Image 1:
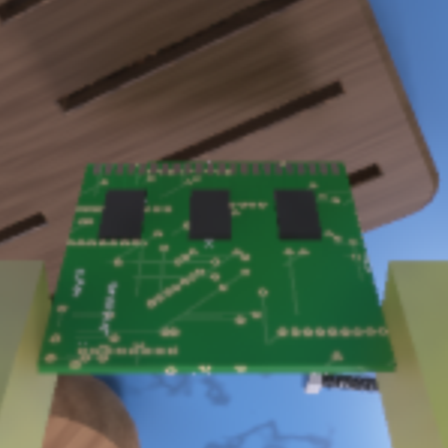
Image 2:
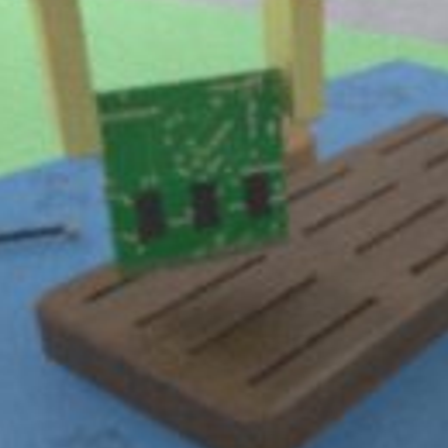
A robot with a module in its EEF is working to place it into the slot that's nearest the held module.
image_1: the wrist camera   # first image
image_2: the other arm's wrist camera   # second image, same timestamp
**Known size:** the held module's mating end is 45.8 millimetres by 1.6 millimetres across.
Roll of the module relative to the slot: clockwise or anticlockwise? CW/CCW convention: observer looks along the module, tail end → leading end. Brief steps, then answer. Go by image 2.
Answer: Across its leading end, its midline runs from (120, 279) to (286, 244)
Matched to the slot, that would run from (139, 295) to (264, 230)
So it's rolled about 27° clockwise
So: clockwise
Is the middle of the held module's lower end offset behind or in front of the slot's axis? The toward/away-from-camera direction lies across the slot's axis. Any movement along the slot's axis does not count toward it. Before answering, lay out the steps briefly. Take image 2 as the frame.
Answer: Image 2: leading end at (206, 261), slot at (204, 287)
Image 1: leading end at (215, 165), slot at (224, 139)
Let g be the gap along the axis, d the offset away from image 2's camera, and s the offset to the right in image 2
s ≈ 1.2 mm
In image 2 it looks 6.9 mm out along the axis: 0.87 g + 0.5 d = 6.9
In image 1 it looks 4.7 mm out along the axis: 0.51 g + 0.83 d - 0.23 s = 4.7
Solving: g = 6.9 mm, d = 1.7 mm
So: behind
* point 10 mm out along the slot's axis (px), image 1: (224, 168)
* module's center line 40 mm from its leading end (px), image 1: (216, 324)
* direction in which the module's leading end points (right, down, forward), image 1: [0.00, -0.56, 0.83]
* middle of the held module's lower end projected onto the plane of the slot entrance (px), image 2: (208, 284)
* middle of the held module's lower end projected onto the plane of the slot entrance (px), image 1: (215, 145)
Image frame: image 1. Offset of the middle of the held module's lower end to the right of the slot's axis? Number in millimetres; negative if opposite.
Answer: -1.6
